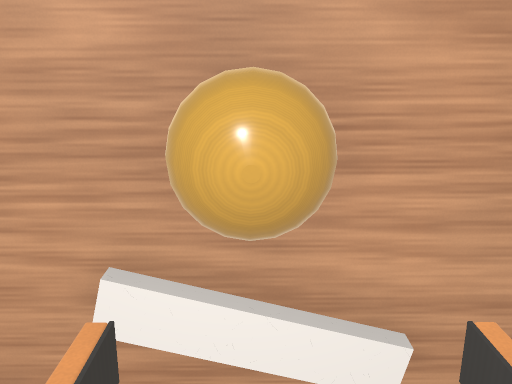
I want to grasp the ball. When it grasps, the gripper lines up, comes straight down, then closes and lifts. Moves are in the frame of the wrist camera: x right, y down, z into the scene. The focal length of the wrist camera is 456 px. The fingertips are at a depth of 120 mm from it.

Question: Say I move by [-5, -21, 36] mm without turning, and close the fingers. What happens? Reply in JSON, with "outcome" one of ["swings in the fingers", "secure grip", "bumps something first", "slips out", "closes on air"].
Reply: {"outcome": "slips out"}
